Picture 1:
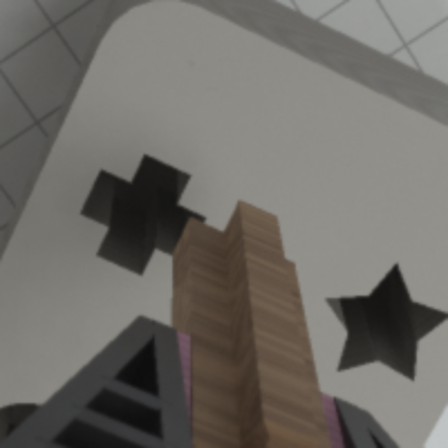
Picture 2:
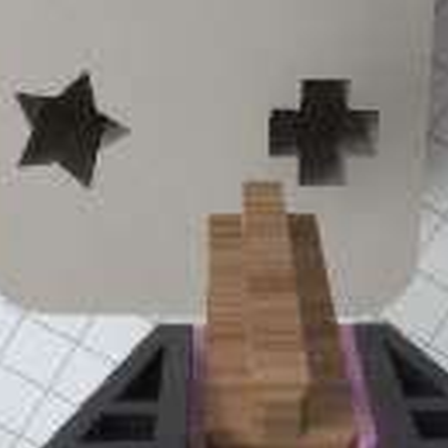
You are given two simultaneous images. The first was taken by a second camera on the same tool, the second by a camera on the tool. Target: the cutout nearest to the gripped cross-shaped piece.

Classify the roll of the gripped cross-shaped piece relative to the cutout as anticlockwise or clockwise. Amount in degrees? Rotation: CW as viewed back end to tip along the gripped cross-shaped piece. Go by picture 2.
1 degree anticlockwise

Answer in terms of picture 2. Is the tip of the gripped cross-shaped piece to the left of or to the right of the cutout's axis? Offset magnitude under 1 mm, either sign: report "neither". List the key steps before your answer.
Tip at (261, 229), cutout at (323, 133)
Gap along the axis ≈ 26.6 mm
Pushed straight in, it lands at (257, 178)
Its miss has a component of 73.1 px to the left
Scale that way ≈ 6.27 px/mm
Offset = 73.1 / 6.27 = 11.7 mm
=> left

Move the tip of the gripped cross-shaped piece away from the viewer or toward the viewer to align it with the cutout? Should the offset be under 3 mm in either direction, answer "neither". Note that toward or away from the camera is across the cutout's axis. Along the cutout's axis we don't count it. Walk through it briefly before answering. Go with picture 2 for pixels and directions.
Picture 2: tip at (261, 229), cutout at (323, 133)
Picture 1: tip at (233, 255), cutout at (143, 215)
Let g be the gap along the axis, d the offset away from picture 2's camera, and s the offset to the right in picture 2
s ≈ -11.7 mm
In picture 2 it looks 11.0 mm out along the axis: 0.26 g + 0.96 d + 0.09 s = 11.0
In picture 1 it looks 4.3 mm out along the axis: 0.28 g - 0.95 d - 0.16 s = 4.3
Solving: g = 26.7 mm, d = 5.3 mm
=> toward

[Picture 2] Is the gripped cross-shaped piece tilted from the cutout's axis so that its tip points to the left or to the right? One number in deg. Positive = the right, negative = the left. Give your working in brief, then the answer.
Tip at (261, 229)
50 mm back along its center line: (273, 364)
If it were straight, that would be at (273, 364)
The difference has a component of 0.0 px to the right
At about 8.78 px/mm, that's 0.0 / 8.78 = 0.0 mm
Its back end leans asin(0.0 / 50) = 0° that way
=> 0
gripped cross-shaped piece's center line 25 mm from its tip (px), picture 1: (239, 320)
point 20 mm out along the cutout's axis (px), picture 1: (139, 257)
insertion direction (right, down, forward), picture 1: [0.00, -0.36, 0.93]
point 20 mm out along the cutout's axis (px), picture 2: (332, 167)
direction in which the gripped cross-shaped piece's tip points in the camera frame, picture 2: [0.00, -0.36, 0.93]
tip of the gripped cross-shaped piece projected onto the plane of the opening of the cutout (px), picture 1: (228, 200)
